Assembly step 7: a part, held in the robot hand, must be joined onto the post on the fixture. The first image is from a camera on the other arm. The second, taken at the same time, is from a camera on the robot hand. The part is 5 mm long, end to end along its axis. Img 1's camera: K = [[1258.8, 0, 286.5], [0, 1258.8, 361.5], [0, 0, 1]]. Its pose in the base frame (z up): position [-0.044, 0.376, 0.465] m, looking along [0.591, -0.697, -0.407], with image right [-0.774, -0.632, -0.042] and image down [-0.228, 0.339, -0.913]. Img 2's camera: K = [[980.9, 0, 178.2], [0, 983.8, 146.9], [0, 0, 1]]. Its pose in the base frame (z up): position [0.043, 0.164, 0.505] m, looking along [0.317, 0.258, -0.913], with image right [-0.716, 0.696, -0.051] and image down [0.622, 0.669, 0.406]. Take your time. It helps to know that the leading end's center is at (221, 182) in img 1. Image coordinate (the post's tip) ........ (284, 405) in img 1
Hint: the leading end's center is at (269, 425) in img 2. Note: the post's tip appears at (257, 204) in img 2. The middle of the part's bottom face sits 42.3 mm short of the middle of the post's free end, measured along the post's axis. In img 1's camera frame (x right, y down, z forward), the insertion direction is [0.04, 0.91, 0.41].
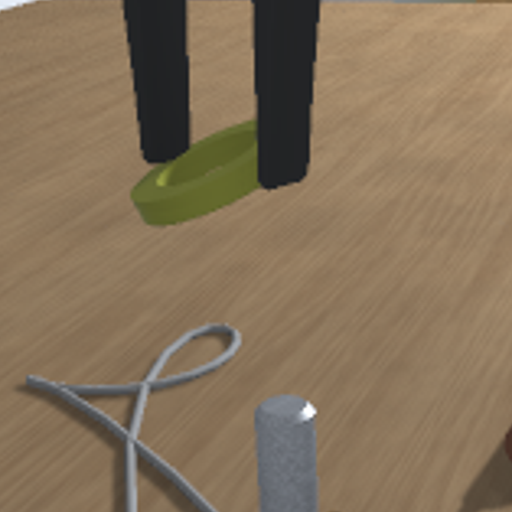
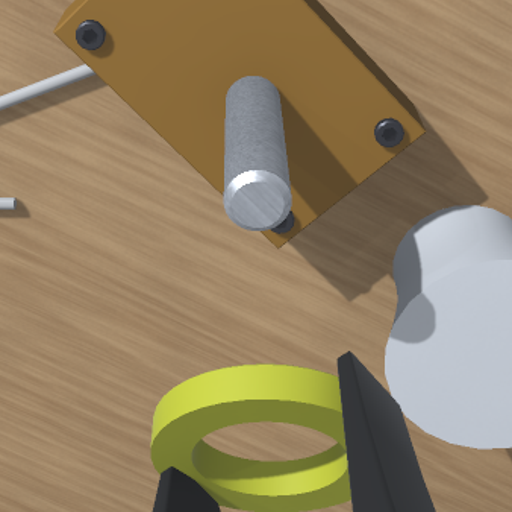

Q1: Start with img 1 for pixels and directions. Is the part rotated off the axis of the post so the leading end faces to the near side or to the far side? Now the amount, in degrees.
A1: 0.7° to the far side
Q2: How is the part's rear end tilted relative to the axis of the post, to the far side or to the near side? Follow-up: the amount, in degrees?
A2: 0.7° to the near side
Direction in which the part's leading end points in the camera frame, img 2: [0.06, -0.72, 0.69]
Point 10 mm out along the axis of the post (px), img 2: (259, 235)
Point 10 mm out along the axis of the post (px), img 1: (281, 354)
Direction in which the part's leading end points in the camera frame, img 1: [0.41, 0.82, 0.40]
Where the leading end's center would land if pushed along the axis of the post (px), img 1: (235, 411)
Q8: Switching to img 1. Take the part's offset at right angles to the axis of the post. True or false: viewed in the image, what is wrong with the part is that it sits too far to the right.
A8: False
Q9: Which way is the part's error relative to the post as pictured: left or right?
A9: Left
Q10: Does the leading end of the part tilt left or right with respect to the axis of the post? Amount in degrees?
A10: 21.9° right
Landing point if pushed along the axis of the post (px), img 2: (260, 253)
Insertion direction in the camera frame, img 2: [0.05, -0.41, 0.91]
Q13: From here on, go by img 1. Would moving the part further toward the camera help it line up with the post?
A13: No
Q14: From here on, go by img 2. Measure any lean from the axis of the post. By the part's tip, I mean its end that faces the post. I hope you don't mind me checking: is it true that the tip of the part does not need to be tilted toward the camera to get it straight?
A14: Yes
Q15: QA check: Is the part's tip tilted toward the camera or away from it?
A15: The tip is tilted 21.8° toward the camera.
